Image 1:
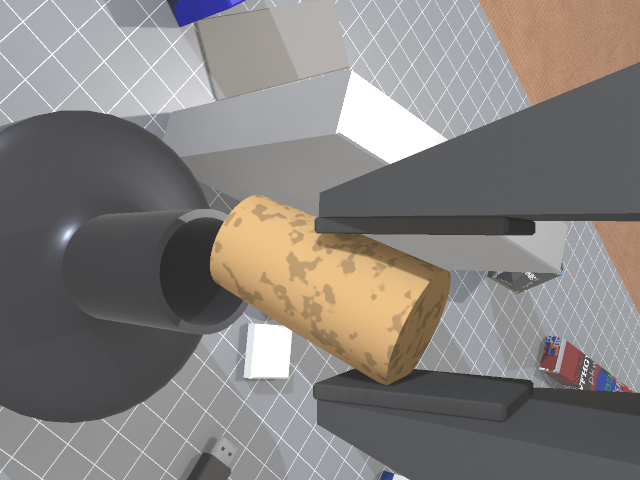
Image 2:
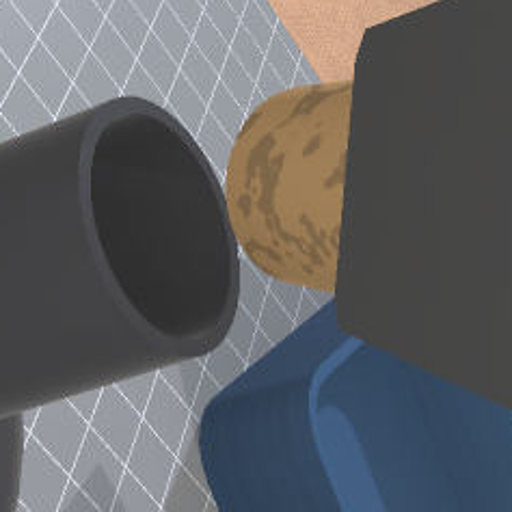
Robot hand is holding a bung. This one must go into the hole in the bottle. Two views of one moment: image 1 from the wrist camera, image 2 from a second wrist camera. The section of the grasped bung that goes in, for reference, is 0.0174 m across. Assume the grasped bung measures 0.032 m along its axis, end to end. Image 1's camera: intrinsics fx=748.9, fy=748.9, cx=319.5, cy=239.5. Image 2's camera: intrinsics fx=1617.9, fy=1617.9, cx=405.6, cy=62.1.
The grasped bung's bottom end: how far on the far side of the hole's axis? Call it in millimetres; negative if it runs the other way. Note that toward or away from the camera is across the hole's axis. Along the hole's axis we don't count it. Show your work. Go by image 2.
Image 2: leading end at (308,185), hole at (164,224)
Image 1: leading end at (242,240), hole at (207,271)
Let g be the gap along the axis, d the offset away from image 2's camera, and s the offset downward in image 2
s ≈ 0.8 mm
In image 2 it looks 11.5 mm out along the axis: 0.85 g + 0.52 d = 11.5
In image 1 it looks -5.1 mm across the axis (down is positive): -0.95 d - 0.32 s = -5.1
Solving: g = 10.4 mm, d = 5.1 mm
Answer: 5.1
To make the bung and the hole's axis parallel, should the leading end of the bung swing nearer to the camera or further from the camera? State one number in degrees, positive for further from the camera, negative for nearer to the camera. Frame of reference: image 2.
-29
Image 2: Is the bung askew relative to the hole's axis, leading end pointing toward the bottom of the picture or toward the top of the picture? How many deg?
Up, 13 deg
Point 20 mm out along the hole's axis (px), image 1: (284,275)
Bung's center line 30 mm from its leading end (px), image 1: (409,324)
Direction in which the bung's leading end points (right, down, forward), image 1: [-0.83, -0.40, 0.39]
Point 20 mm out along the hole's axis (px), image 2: (387,146)
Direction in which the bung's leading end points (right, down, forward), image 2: [-0.65, 0.03, 0.76]
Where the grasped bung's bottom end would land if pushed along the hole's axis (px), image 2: (199,222)
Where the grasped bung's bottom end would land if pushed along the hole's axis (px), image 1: (204,240)
